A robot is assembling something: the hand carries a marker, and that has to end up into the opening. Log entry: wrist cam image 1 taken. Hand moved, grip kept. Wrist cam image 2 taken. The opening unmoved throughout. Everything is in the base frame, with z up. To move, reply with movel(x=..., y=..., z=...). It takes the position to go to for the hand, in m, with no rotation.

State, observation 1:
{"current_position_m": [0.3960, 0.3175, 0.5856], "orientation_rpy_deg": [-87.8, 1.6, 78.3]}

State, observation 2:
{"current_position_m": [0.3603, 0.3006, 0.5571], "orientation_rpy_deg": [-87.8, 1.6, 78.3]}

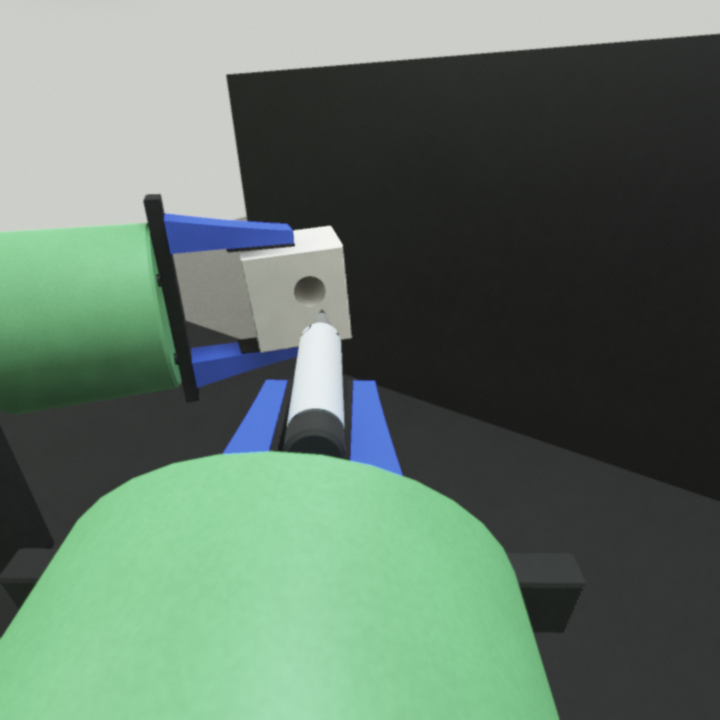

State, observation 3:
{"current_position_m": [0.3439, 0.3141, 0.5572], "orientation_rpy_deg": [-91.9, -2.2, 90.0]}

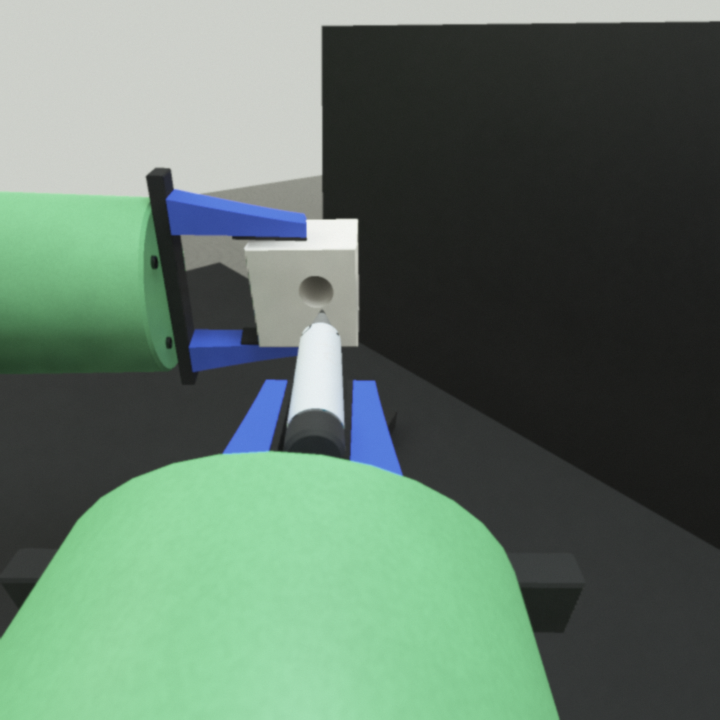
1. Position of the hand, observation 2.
[0.3603, 0.3006, 0.5571]

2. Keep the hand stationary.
movel(x=0.3439, y=0.3141, z=0.5572)
